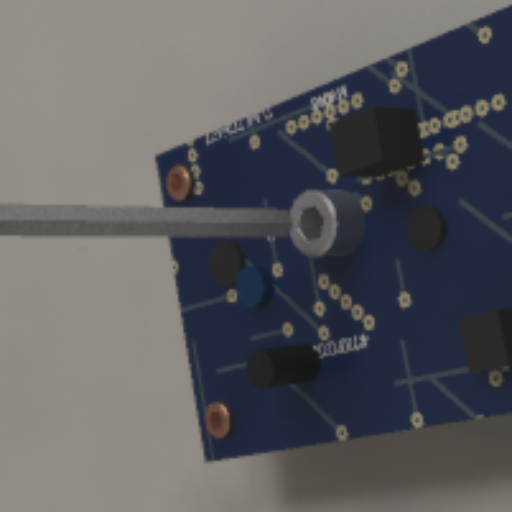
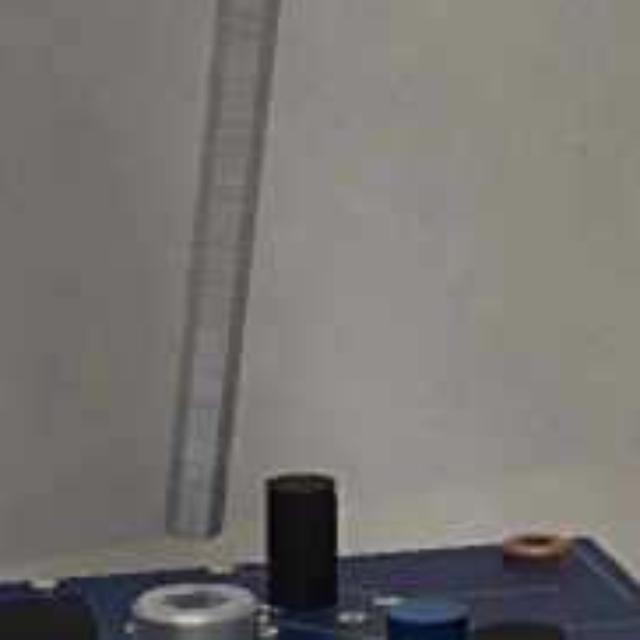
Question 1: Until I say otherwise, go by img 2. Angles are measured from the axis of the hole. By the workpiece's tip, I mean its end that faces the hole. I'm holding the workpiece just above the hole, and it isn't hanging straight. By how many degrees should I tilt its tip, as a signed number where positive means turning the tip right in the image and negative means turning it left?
7.3°
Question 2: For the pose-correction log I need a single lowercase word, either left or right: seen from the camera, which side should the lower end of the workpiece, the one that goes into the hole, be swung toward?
right
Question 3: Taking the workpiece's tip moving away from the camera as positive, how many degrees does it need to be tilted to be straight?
-2.2°
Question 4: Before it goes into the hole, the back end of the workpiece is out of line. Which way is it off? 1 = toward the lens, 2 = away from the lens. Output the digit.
1
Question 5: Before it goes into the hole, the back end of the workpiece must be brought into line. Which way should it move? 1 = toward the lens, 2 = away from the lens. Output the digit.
2
